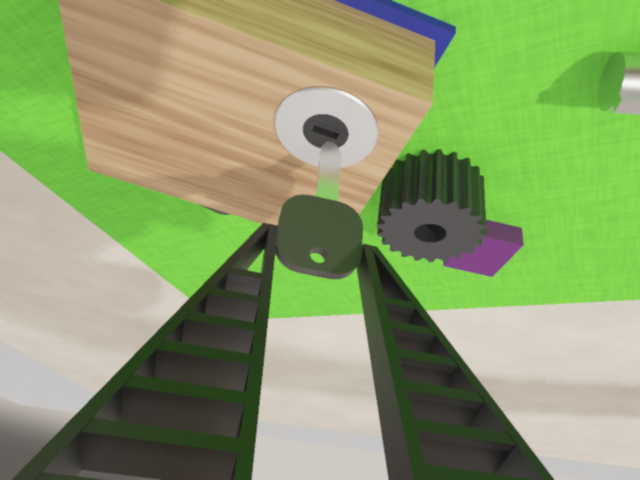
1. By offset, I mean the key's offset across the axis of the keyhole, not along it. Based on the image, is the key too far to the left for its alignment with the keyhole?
No
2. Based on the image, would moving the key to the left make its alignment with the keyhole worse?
No
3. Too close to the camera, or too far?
Too far.
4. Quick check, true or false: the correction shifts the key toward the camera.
True
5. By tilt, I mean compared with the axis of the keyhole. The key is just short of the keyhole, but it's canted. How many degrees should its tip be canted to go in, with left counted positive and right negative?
-4°
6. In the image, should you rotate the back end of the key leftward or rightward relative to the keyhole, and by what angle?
Leftward, 4°
